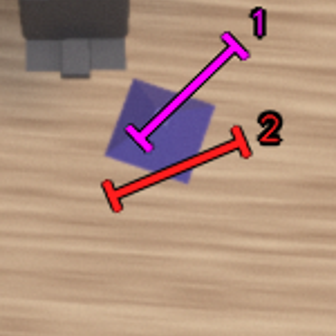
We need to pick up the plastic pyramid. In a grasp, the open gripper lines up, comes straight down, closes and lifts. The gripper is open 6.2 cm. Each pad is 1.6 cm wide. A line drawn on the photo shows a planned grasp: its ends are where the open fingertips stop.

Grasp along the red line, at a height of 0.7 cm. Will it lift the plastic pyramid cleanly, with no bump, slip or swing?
No
